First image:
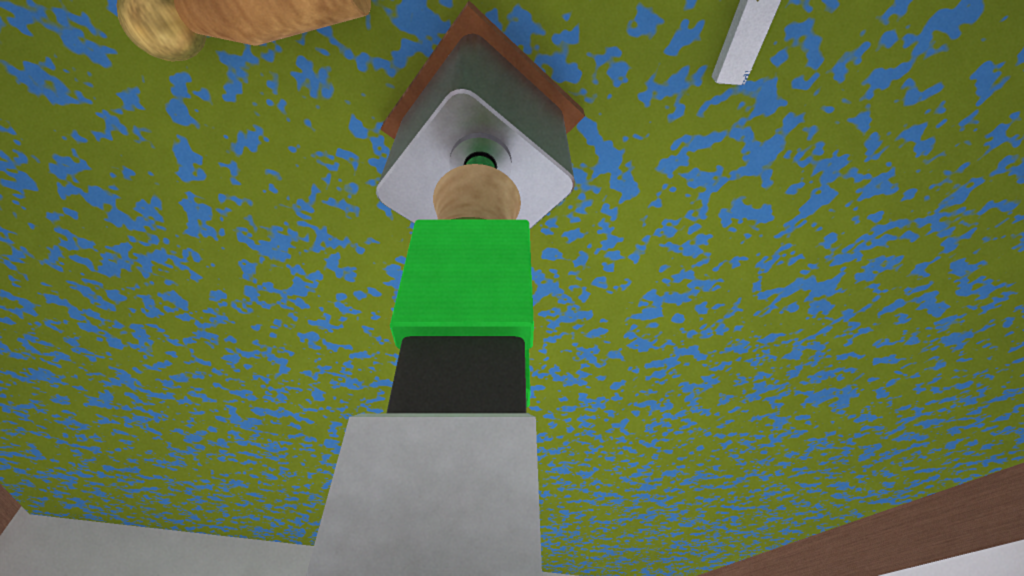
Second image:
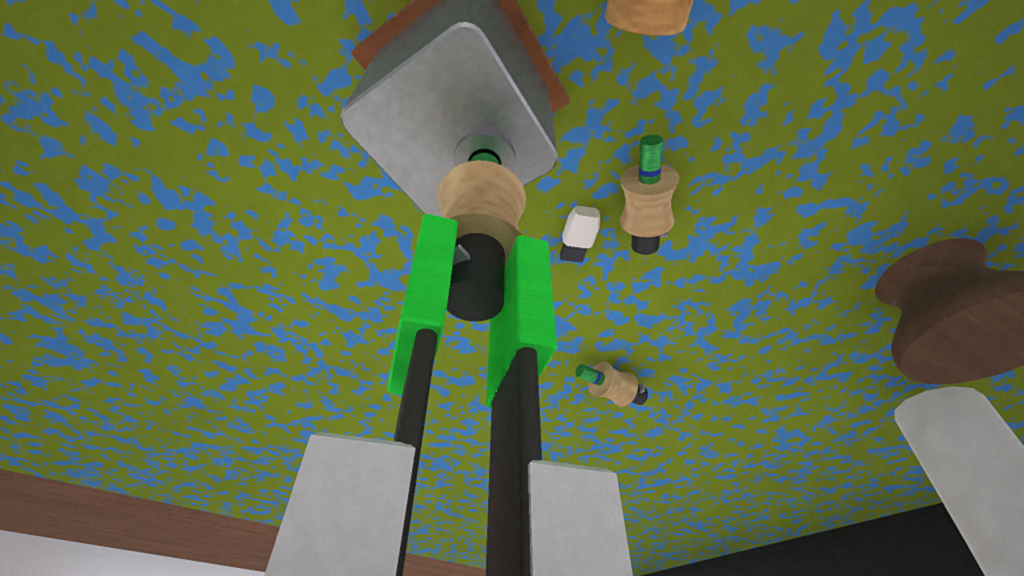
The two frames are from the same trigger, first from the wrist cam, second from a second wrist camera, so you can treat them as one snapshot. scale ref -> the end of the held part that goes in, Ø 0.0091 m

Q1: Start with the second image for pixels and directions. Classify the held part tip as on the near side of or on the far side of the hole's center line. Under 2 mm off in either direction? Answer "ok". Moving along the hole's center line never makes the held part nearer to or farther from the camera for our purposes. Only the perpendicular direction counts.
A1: ok
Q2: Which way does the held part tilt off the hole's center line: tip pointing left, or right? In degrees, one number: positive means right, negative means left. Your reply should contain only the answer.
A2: 0.0
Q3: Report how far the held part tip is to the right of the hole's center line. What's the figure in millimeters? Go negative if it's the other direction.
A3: 0.0
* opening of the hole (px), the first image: (480, 166)
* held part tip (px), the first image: (480, 168)
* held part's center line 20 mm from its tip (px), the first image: (476, 207)
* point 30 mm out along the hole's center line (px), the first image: (474, 227)
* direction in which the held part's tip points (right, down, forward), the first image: [0.00, -0.71, 0.70]
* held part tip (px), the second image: (484, 165)
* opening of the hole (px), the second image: (484, 163)
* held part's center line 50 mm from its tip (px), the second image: (475, 282)
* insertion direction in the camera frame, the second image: [0.00, -0.71, 0.70]
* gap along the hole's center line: 1.3 mm
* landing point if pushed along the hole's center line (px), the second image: (484, 163)
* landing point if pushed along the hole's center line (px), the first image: (480, 166)
